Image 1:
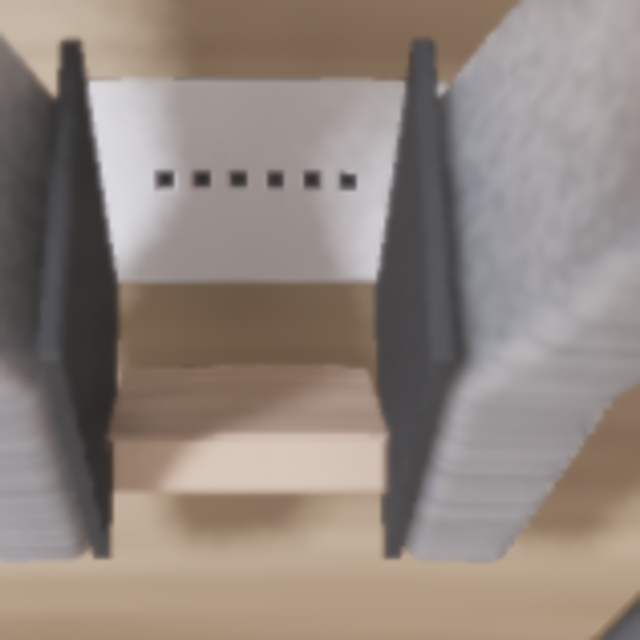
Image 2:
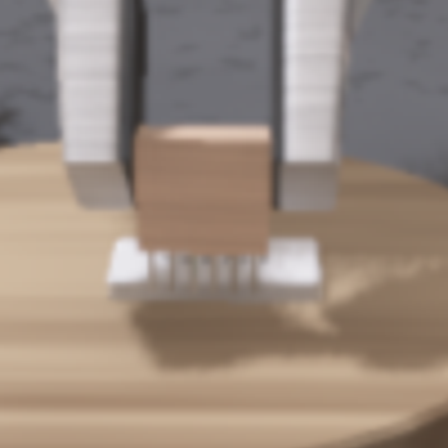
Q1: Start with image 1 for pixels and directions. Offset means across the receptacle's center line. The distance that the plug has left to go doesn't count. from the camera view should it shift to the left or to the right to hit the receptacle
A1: to the right
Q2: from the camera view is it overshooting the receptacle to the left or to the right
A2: to the left
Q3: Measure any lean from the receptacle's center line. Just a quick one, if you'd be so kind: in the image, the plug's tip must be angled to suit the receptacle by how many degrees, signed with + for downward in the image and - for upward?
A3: +4°
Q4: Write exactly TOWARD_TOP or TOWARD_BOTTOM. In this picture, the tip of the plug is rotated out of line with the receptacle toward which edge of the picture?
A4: TOWARD_TOP
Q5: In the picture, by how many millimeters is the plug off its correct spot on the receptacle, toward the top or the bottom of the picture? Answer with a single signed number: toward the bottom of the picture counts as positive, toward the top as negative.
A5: +13.4 mm
